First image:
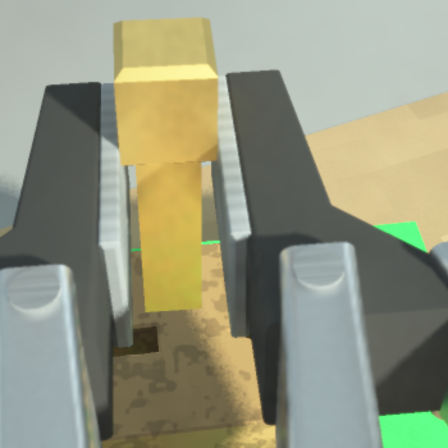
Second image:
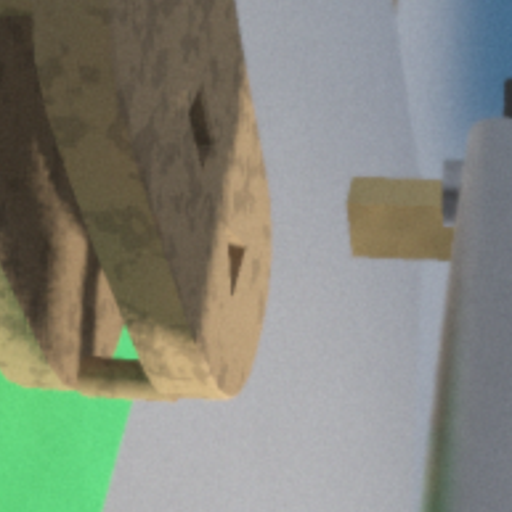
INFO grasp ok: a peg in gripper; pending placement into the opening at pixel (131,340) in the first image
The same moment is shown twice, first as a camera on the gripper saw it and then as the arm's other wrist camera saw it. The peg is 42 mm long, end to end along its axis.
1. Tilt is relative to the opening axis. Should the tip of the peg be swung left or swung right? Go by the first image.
It should be swung right.
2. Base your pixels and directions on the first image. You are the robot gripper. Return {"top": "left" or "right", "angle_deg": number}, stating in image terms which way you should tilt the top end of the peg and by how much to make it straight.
{"top": "left", "angle_deg": 2}
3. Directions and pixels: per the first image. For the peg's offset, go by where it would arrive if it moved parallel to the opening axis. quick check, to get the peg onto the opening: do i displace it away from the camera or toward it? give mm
away from the camera, 6.1 mm
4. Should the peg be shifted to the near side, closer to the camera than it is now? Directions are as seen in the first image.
No
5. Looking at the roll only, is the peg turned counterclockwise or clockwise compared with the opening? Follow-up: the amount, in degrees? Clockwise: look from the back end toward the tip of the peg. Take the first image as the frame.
clockwise, 2 deg
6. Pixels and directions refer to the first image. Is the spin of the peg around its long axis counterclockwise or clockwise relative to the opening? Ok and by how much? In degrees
clockwise, 2 deg
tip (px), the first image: (172, 297)
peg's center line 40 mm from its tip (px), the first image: (164, 59)
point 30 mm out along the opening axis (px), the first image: (112, 202)
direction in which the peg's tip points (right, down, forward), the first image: [-0.01, 0.75, 0.66]
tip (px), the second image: (351, 217)
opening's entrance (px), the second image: (203, 130)
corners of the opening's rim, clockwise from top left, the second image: (202, 86), (215, 145), (204, 173), (190, 114)
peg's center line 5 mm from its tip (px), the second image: (399, 218)
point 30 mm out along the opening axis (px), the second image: (481, 133)
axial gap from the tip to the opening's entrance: 16.6 mm
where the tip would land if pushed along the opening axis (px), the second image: (201, 214)
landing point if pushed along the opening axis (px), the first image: (178, 368)
